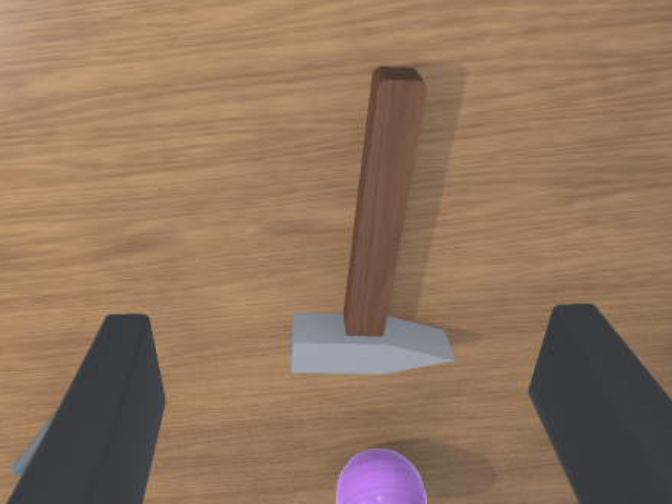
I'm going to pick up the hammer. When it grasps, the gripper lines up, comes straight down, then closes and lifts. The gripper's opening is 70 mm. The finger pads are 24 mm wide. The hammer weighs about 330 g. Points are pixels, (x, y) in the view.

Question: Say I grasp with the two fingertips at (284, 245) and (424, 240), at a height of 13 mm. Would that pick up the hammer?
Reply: Yes
